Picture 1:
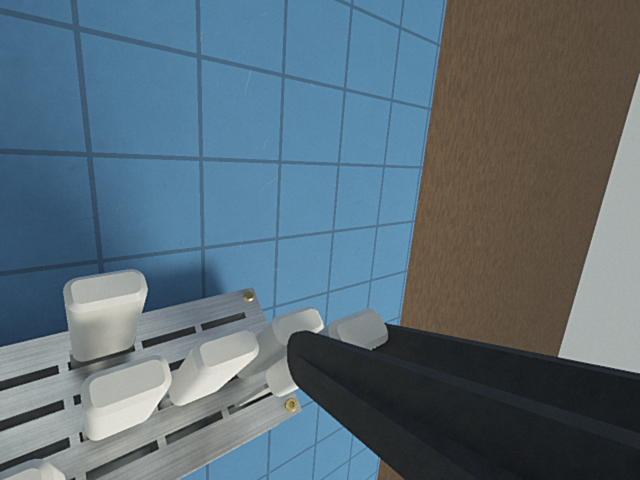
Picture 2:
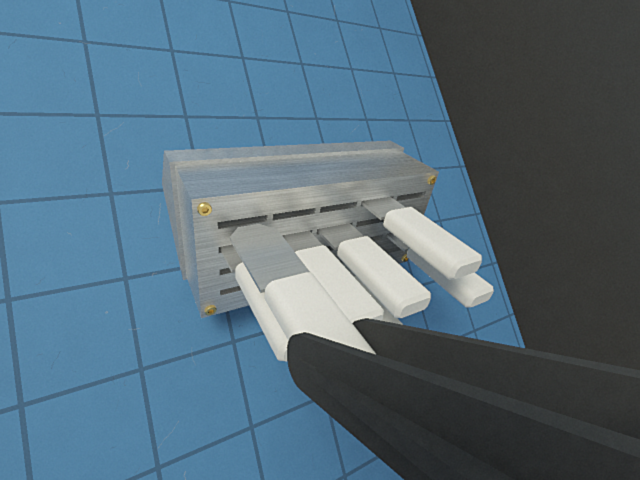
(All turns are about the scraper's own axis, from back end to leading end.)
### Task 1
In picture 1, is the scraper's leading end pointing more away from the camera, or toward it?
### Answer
Away

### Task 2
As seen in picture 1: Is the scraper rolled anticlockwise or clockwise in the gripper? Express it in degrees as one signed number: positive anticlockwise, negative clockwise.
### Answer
9

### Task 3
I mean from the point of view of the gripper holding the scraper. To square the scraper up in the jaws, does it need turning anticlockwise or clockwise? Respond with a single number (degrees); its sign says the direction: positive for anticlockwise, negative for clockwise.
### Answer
-9
